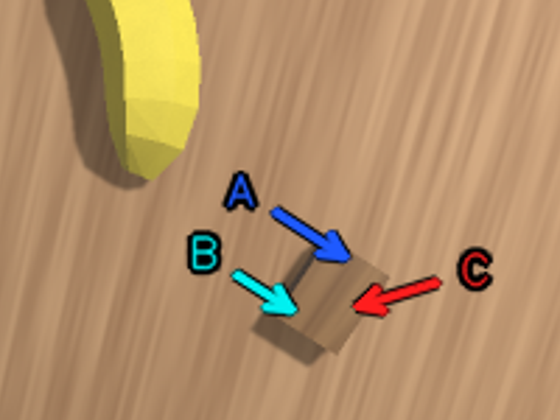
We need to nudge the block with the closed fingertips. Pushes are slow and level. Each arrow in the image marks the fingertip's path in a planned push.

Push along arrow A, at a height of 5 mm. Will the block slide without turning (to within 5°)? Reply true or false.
false
